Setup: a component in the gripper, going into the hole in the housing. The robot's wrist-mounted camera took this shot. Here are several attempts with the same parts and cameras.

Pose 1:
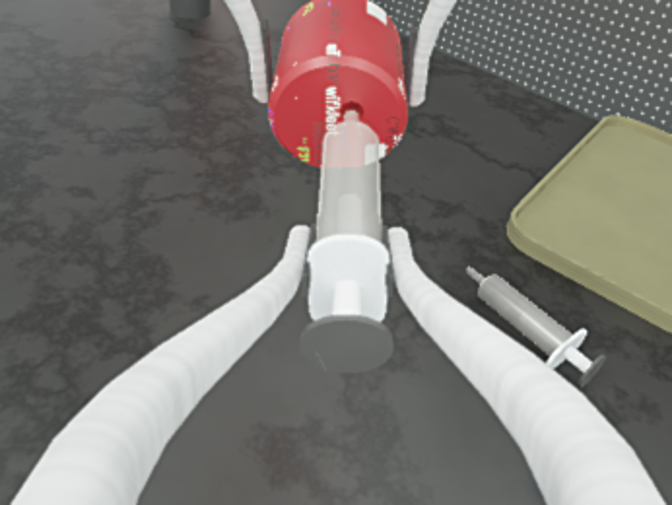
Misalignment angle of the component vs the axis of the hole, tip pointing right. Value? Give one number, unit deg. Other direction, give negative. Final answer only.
0
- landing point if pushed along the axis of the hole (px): (351, 112)

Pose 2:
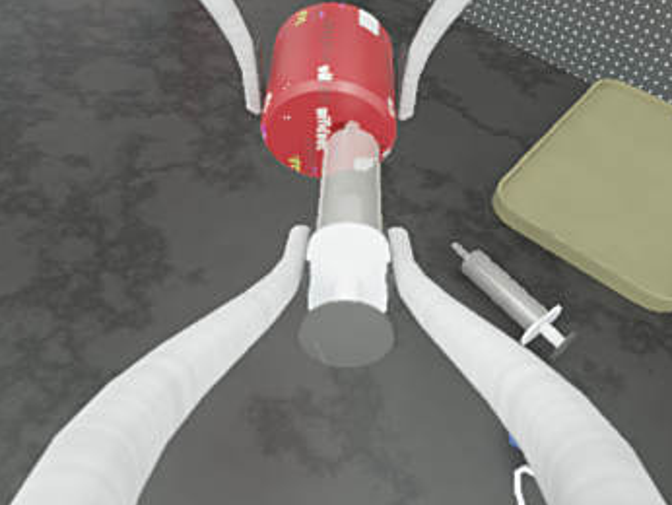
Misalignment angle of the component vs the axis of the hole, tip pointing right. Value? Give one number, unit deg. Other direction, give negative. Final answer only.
0
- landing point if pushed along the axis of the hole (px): (352, 120)

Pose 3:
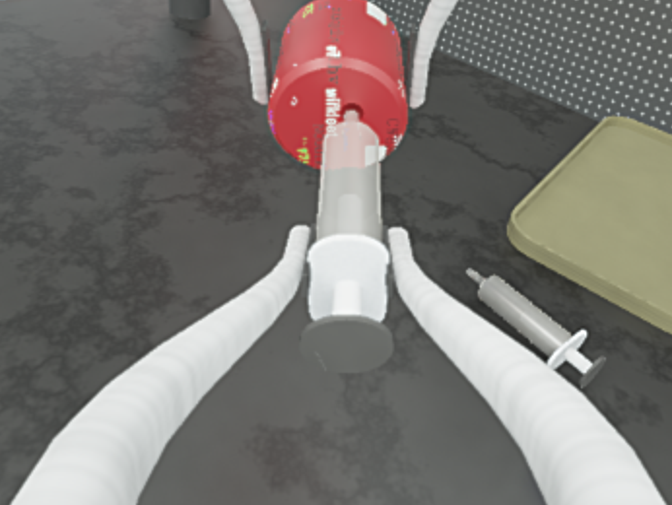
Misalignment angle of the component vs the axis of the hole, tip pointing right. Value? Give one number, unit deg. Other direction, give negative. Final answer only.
0
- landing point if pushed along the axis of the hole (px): (351, 113)

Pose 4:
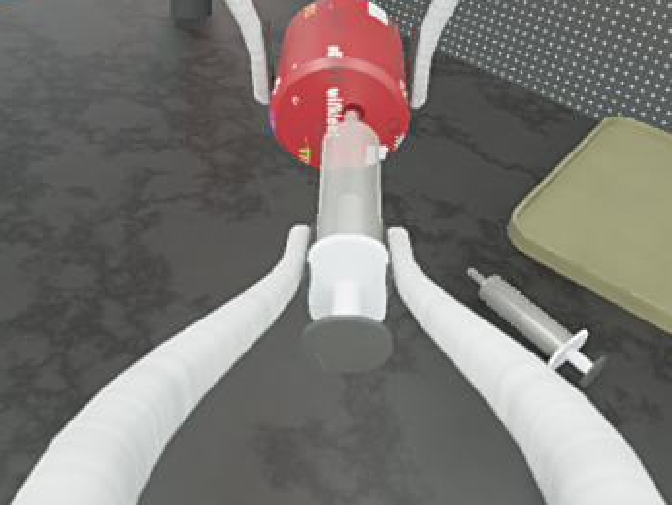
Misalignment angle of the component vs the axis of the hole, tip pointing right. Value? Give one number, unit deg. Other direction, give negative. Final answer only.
0
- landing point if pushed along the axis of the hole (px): (351, 112)

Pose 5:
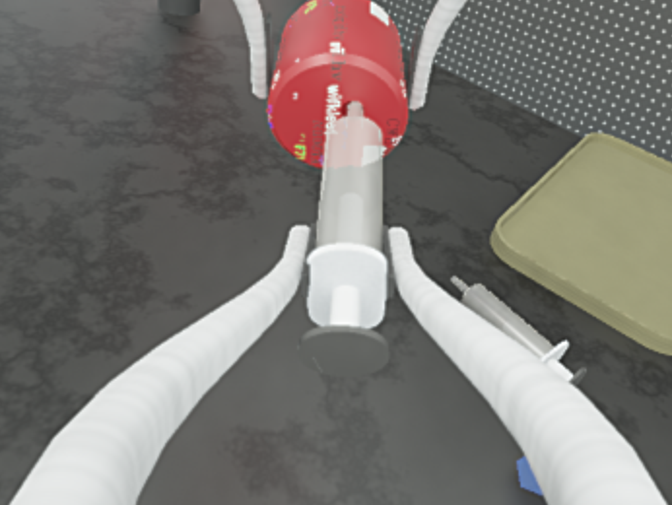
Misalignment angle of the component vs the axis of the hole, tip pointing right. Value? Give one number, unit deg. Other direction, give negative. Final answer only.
1
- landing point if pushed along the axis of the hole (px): (355, 105)

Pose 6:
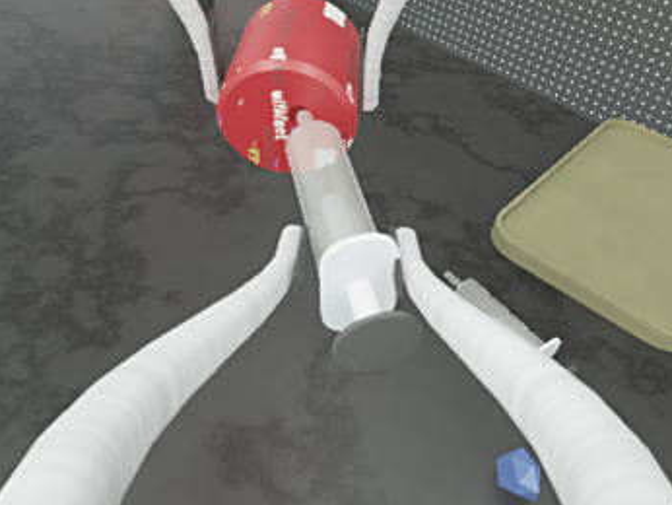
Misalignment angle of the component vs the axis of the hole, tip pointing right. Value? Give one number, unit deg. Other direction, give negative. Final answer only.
-17
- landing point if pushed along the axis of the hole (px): (304, 113)

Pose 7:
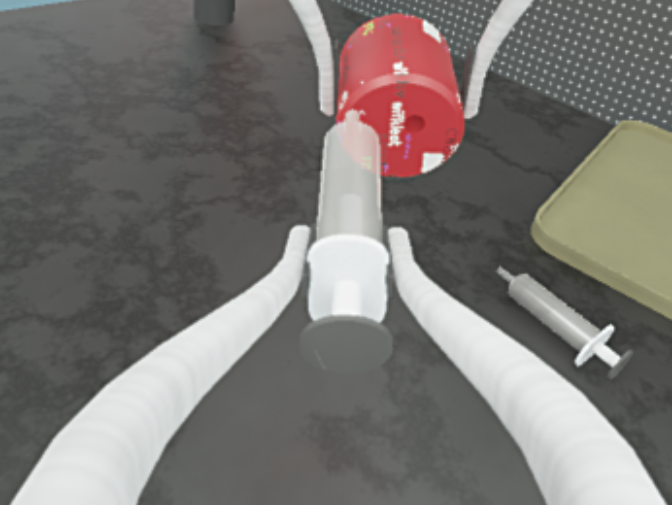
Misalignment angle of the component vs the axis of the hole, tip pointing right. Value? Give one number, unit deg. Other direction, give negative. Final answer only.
0
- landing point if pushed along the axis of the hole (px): (353, 92)
